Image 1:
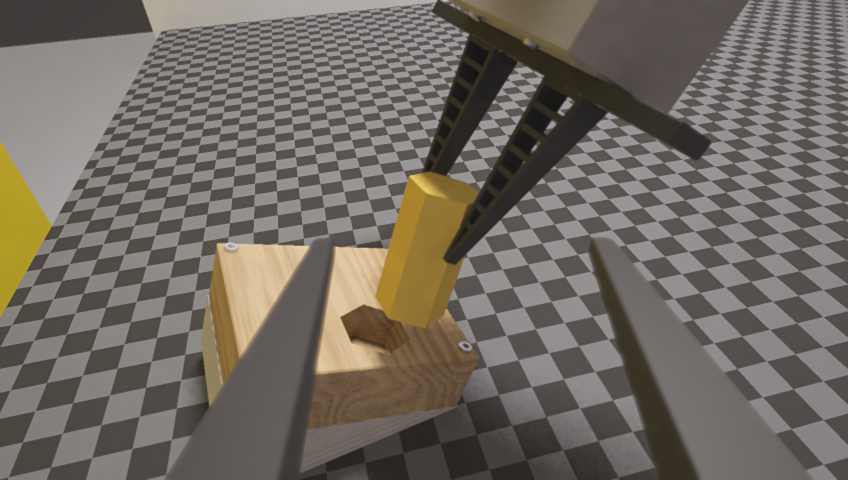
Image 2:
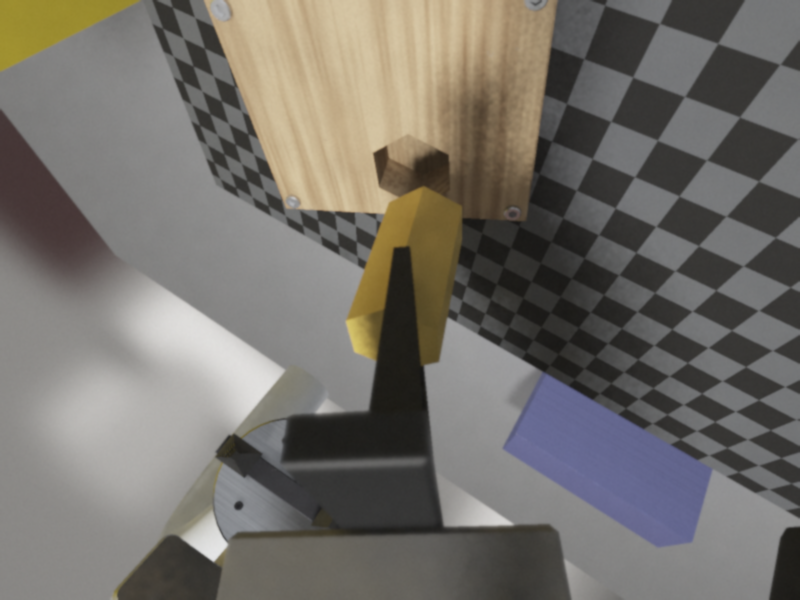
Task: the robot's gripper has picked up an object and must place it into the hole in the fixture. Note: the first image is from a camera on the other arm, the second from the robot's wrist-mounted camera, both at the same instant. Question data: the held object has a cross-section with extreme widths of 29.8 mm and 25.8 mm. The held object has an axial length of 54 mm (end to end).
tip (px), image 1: (409, 306)
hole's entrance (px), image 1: (375, 328)
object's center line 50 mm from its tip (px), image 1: (444, 197)
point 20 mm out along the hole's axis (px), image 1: (388, 291)
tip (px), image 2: (426, 221)
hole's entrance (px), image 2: (412, 172)
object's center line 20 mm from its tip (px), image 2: (415, 259)
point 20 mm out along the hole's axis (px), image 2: (401, 208)
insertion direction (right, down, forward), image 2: [0.19, -0.79, 0.58]
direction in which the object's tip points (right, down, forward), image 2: [0.21, -0.74, 0.64]
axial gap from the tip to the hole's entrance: 18.0 mm
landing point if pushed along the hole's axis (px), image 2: (433, 188)
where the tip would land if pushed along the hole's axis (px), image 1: (397, 338)

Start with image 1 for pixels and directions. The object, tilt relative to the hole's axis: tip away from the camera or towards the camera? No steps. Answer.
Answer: towards

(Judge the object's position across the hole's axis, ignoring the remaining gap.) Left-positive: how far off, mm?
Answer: -10.4 mm

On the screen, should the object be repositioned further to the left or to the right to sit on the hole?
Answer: It should be repositioned further to the left.

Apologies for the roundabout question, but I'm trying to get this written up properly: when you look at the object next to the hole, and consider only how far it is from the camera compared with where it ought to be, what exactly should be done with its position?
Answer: Move it farther from the camera

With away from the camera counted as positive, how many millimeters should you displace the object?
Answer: 1.5 mm

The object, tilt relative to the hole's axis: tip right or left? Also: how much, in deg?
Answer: right, 3°
